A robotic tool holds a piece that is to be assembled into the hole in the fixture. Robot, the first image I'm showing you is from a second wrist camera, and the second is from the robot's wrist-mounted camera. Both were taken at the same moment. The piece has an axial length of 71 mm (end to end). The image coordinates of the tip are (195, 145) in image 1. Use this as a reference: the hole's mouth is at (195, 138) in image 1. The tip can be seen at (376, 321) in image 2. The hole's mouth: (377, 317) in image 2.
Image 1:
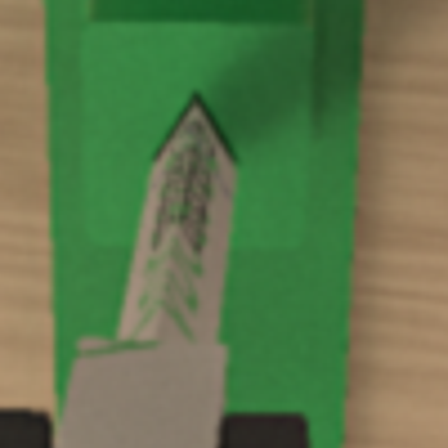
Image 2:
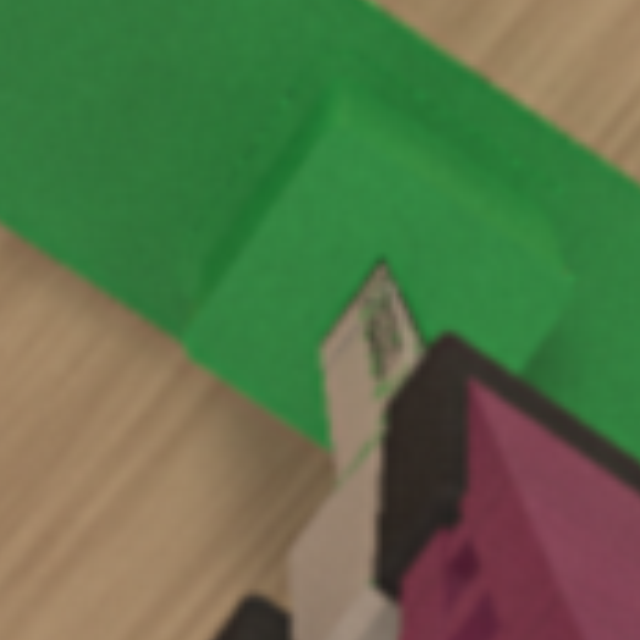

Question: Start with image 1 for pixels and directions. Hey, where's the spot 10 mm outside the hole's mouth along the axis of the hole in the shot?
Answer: (192, 183)
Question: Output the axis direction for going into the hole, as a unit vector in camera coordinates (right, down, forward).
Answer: [0.05, -0.53, 0.85]
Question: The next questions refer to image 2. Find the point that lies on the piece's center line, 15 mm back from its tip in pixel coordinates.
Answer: (387, 371)
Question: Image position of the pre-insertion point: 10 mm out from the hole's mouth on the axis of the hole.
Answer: (378, 350)
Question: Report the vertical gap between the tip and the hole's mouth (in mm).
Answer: 1.4
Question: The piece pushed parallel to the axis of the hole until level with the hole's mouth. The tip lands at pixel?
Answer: (376, 316)
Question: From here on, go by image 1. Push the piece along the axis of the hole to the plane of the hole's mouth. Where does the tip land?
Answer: (195, 139)
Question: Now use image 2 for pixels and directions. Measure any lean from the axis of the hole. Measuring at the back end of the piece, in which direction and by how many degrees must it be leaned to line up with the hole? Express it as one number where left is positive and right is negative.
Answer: +2°
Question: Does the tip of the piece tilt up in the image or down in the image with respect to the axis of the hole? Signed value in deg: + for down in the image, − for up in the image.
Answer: 0
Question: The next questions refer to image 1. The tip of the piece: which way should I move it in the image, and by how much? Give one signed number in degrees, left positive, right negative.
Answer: 2°
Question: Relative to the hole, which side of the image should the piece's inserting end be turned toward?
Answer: Left
